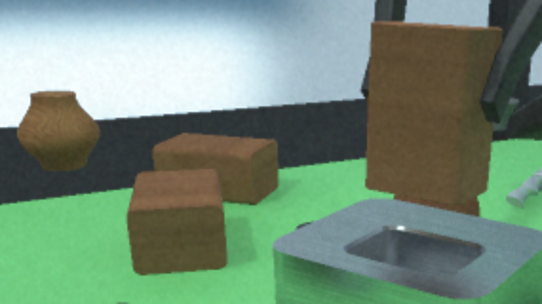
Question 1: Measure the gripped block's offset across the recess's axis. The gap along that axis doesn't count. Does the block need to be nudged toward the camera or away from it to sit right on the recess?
Toward it

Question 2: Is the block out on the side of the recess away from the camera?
Yes

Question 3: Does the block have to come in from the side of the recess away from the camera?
Yes

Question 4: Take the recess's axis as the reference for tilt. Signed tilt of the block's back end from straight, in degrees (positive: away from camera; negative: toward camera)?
+3°

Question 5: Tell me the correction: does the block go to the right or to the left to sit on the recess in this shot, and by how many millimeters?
To the left, 3 millimeters
